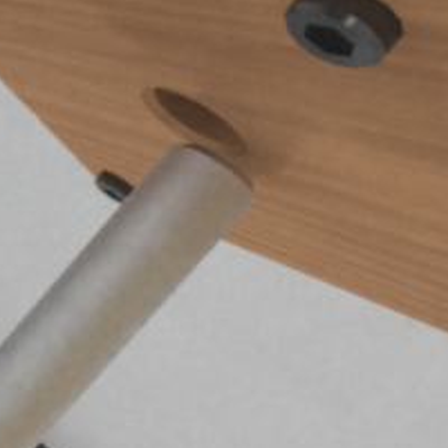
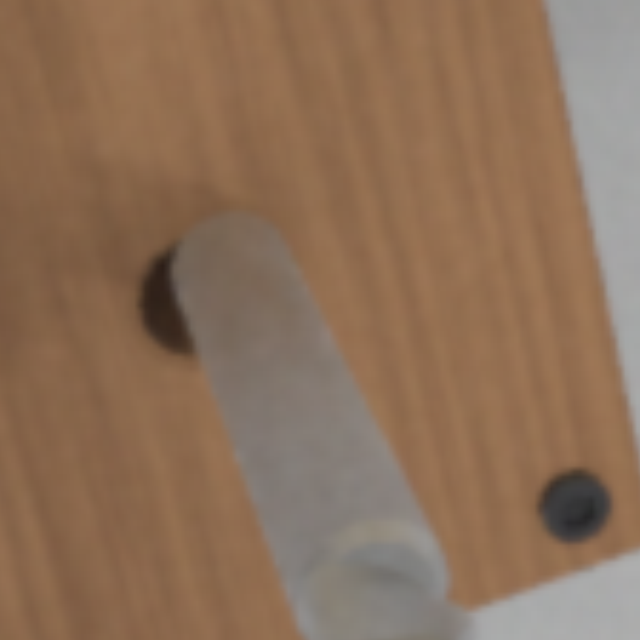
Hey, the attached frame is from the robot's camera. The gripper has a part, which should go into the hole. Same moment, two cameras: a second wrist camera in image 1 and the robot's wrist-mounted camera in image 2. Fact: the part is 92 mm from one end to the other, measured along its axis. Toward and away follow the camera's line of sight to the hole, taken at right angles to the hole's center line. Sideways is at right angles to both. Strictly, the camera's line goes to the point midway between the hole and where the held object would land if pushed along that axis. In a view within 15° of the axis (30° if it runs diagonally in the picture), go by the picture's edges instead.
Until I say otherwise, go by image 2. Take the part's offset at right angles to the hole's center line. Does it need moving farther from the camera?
Yes.
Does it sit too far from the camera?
No.
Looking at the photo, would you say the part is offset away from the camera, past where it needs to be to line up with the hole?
No
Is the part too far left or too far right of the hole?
right
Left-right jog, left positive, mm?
3 mm
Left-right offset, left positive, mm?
-3 mm
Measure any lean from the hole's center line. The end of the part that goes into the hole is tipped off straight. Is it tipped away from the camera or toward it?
toward
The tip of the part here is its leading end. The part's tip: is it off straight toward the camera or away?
Toward, by 2°.
